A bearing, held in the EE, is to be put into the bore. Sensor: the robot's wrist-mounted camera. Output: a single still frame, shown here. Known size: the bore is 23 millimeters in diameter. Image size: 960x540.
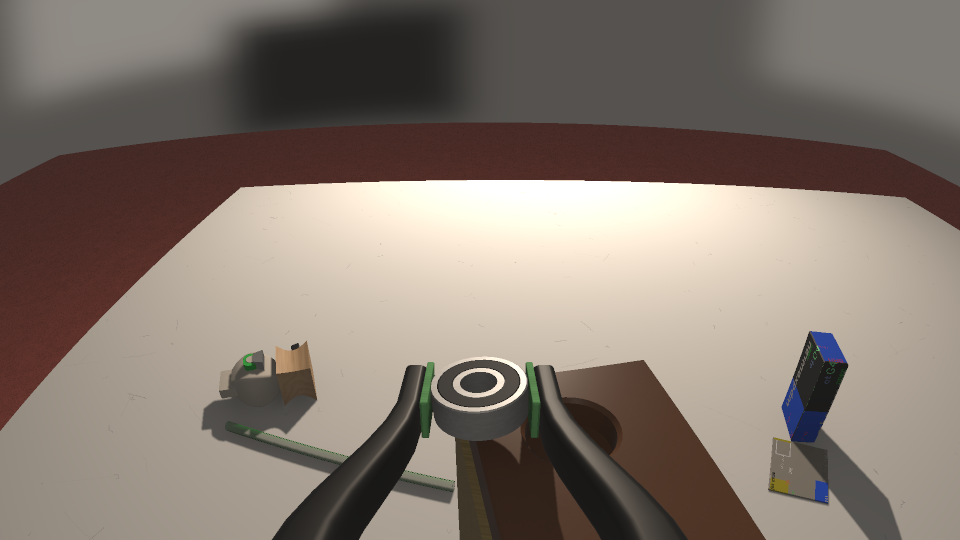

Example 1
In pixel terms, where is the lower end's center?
[481, 409]
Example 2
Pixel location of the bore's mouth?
[571, 430]
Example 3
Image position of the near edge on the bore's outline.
[572, 464]
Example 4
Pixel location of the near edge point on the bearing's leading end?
[474, 440]
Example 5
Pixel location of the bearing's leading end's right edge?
[528, 410]
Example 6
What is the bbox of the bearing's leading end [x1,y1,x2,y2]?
[433, 382, 528, 440]
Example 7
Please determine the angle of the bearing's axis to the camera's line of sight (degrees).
52 degrees
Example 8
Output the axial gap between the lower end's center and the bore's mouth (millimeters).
7 mm
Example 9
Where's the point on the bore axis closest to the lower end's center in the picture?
[574, 410]
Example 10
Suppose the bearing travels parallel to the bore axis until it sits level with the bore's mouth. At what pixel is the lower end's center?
[481, 429]
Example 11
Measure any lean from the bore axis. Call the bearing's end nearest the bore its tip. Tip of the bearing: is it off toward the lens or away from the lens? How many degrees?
Toward the lens, 4°
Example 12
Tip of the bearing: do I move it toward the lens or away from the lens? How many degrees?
Away from the lens, 4°
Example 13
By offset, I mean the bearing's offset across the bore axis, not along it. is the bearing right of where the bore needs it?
no
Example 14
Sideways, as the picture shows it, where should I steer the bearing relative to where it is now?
Further right
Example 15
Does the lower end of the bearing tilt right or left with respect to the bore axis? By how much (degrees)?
right, 5 degrees
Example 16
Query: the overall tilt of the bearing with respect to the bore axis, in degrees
6 degrees
